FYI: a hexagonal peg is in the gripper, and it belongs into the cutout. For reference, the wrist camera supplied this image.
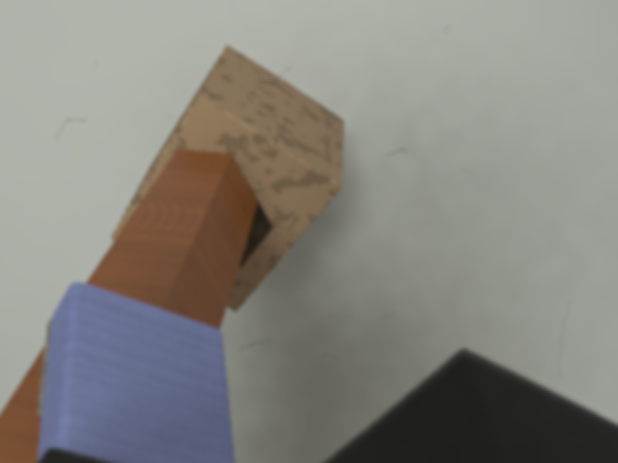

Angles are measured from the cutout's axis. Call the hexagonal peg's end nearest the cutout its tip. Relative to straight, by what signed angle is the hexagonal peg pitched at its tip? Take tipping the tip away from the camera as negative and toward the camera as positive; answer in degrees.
-7°
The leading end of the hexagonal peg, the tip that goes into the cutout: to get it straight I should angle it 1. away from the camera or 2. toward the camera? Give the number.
2
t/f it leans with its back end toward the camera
true
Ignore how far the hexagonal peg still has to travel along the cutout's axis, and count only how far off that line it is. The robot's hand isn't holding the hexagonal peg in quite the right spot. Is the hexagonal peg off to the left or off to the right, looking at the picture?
It's off to the left.
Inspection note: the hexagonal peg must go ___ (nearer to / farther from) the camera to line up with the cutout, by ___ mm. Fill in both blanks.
Farther from, 9.5 mm
